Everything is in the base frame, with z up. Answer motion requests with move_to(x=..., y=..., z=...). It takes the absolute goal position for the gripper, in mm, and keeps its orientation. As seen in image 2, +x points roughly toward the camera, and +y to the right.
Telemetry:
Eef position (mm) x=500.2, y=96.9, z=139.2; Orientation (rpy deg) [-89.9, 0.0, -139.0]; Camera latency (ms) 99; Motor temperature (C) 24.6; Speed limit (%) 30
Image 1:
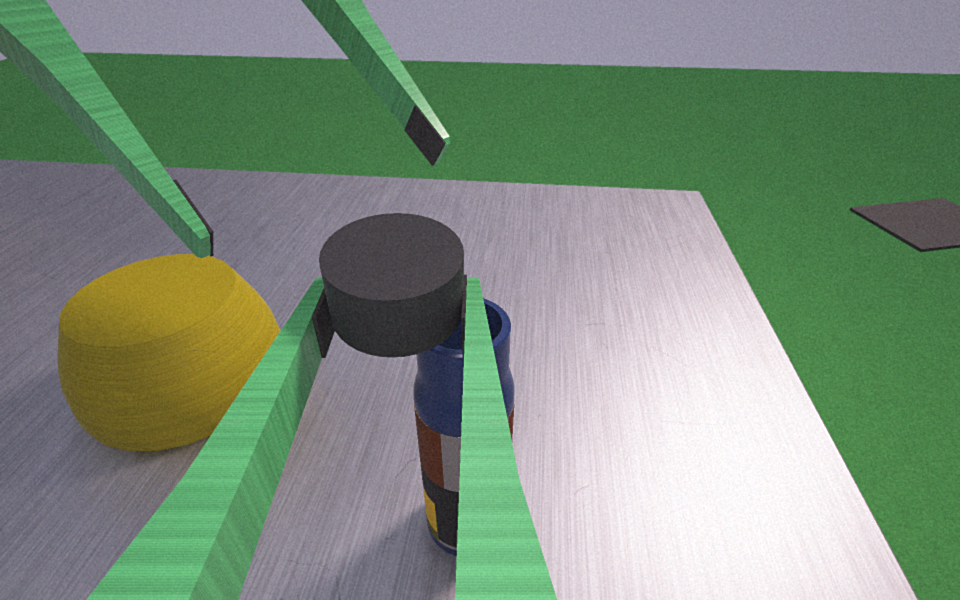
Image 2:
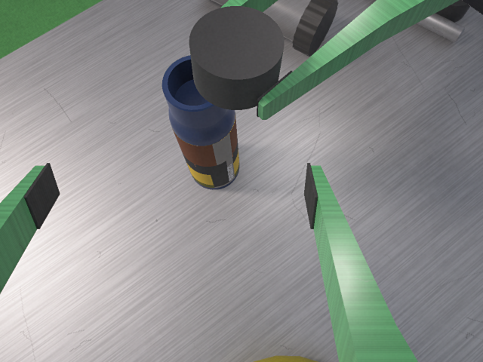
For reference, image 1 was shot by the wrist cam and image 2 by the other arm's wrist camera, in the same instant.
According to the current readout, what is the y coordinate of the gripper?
96.9
